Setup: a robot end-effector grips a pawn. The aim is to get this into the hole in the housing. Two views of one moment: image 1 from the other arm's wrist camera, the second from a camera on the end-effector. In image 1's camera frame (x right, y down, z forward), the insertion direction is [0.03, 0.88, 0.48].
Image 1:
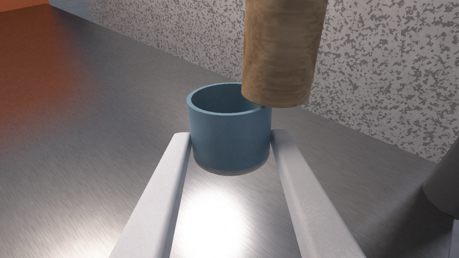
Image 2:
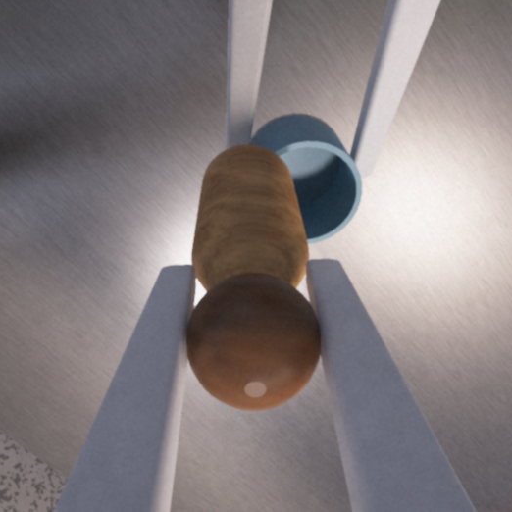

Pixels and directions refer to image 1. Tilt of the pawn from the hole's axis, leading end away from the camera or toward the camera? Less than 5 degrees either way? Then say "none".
none
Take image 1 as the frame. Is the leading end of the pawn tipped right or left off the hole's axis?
left
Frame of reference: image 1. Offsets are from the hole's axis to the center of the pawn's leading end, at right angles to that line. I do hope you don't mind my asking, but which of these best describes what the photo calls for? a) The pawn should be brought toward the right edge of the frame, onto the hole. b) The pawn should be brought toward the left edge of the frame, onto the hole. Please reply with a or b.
b
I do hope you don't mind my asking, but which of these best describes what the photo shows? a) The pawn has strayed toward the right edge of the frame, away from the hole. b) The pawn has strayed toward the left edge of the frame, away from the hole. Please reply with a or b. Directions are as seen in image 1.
a
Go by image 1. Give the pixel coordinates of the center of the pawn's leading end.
[274, 93]
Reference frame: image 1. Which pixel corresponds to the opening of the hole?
[229, 96]
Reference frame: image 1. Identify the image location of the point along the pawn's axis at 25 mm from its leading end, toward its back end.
[283, 16]
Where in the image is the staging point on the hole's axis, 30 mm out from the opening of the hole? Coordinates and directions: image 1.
[226, 2]
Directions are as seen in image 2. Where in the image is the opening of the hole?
[305, 196]
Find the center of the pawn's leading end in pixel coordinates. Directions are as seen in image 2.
[247, 187]
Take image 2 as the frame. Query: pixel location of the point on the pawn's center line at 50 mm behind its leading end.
[251, 303]
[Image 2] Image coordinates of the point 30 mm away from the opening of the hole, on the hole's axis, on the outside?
[328, 258]
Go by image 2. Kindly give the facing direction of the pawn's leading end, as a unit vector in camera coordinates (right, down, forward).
[-0.01, -0.49, 0.87]
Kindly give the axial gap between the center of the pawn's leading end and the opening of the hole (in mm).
0.8 mm
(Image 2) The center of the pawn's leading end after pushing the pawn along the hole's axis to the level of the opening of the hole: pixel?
[247, 186]
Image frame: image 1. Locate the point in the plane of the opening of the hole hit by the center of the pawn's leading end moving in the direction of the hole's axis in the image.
[274, 96]
